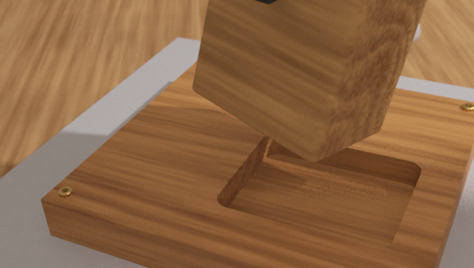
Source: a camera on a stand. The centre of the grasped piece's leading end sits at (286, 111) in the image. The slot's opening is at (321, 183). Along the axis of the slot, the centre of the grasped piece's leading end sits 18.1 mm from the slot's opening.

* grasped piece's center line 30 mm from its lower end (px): (310, 22)
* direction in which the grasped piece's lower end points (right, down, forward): [-0.21, 0.85, 0.49]
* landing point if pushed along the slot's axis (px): (286, 157)
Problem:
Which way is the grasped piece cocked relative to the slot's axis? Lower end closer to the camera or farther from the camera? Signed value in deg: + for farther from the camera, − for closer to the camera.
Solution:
-5
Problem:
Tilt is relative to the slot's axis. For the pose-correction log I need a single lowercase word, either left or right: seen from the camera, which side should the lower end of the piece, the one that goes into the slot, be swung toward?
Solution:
right
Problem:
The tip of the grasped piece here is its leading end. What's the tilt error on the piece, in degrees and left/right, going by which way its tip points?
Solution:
14° left
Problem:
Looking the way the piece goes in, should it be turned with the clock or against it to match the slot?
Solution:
Against it
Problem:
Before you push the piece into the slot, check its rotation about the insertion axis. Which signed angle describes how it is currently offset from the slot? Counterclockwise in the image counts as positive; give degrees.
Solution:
-16°
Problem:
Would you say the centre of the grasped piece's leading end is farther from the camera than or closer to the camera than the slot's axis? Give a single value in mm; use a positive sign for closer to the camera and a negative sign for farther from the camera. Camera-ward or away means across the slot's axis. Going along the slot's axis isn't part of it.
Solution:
-13.6
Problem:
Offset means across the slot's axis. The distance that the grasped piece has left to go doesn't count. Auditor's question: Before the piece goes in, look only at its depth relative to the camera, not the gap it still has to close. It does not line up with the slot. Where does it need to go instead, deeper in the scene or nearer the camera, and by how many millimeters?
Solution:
Nearer the camera, 13.6 mm
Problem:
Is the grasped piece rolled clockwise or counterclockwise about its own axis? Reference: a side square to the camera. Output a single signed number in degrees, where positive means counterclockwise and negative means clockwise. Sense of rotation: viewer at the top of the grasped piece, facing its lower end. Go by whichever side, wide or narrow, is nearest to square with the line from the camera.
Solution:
-32
